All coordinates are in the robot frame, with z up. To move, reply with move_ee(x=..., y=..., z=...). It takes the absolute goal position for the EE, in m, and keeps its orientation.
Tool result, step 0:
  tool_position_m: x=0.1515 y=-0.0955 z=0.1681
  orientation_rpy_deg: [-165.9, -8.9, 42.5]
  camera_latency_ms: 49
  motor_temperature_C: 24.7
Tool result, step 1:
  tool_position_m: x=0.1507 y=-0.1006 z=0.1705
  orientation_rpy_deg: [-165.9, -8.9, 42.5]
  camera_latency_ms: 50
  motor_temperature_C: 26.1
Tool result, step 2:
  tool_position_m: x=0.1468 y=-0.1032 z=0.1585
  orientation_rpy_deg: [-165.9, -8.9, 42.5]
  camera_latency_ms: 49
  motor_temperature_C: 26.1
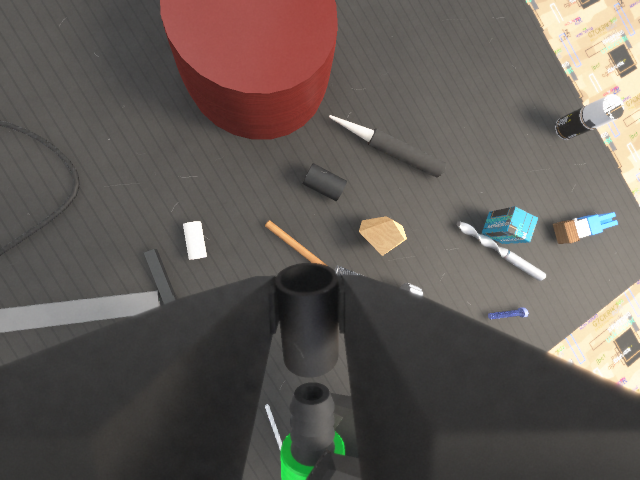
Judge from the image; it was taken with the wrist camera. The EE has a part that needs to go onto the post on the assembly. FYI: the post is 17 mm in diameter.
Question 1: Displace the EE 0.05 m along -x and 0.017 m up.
move_ee(x=0.0968, y=-0.1032, z=0.1755)
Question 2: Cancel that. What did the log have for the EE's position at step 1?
x=0.1507 y=-0.1006 z=0.1705
